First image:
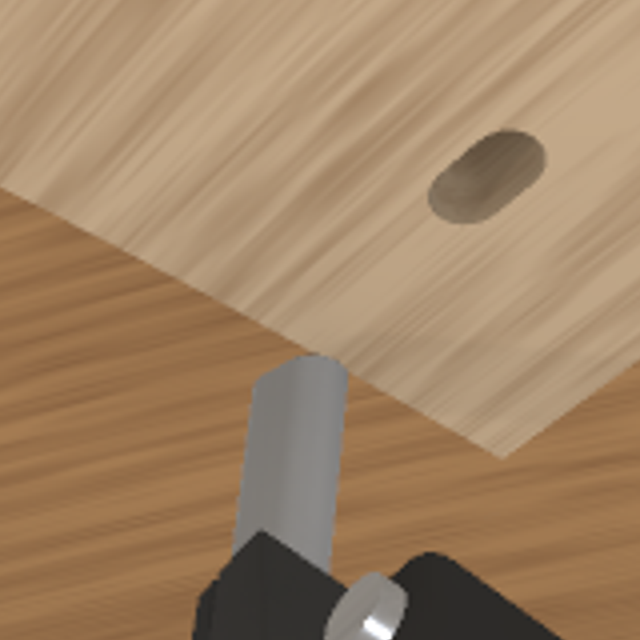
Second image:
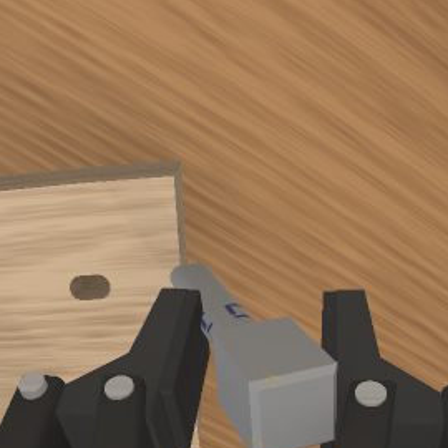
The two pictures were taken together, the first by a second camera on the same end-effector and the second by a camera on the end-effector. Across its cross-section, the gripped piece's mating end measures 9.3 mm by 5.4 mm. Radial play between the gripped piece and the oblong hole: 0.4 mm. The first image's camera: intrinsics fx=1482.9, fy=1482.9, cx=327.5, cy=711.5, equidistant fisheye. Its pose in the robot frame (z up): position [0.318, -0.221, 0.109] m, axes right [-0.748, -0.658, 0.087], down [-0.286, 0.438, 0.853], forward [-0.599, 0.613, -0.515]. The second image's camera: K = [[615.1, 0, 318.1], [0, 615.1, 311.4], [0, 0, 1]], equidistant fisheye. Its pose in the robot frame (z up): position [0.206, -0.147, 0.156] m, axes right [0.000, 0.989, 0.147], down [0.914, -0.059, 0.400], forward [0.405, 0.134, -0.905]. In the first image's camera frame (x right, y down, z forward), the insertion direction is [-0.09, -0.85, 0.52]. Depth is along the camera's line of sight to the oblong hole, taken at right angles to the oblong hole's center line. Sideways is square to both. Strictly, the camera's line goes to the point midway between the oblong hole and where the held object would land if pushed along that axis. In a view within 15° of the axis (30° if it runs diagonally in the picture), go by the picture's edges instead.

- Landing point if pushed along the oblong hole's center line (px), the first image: (299, 367)

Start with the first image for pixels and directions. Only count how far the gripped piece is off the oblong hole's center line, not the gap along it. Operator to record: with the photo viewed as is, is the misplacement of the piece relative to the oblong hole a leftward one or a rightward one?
Leftward

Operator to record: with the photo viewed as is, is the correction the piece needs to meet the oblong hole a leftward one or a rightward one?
Rightward
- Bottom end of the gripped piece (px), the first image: (300, 378)

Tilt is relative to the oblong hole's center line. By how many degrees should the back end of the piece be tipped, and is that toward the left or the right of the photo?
12°, toward the right.
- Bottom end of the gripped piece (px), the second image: (189, 275)
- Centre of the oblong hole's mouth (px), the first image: (487, 178)
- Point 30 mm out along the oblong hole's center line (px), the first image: (562, 479)
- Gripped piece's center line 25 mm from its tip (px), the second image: (219, 314)
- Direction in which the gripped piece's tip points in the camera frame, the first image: [0.09, -0.94, 0.32]
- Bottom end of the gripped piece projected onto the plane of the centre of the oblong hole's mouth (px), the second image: (189, 273)

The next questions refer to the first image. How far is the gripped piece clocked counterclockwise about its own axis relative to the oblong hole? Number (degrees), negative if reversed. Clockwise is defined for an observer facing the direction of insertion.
0
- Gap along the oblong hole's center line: 1 mm
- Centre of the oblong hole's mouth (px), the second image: (89, 287)

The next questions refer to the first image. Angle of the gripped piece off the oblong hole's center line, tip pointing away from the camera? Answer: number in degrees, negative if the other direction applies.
-11

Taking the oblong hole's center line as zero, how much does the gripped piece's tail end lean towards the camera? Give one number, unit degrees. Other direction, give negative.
-11
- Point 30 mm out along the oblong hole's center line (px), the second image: (60, 345)

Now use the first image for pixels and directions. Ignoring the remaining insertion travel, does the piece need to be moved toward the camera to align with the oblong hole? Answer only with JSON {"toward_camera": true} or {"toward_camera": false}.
{"toward_camera": true}

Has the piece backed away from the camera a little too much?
Yes

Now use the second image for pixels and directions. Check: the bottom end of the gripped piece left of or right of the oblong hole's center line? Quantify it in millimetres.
21 mm right

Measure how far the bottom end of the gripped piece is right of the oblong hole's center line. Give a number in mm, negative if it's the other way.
21
